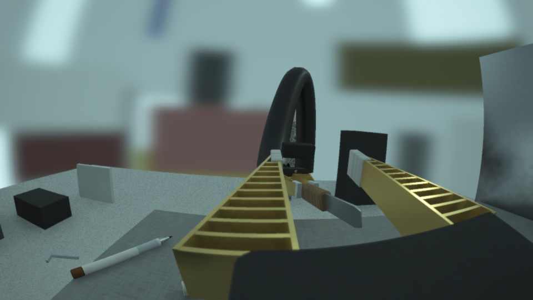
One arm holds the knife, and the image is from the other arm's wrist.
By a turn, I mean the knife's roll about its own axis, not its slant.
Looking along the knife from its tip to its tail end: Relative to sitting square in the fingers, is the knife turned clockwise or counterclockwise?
Counterclockwise

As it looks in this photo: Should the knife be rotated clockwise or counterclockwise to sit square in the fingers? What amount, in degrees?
Clockwise, 10.6°
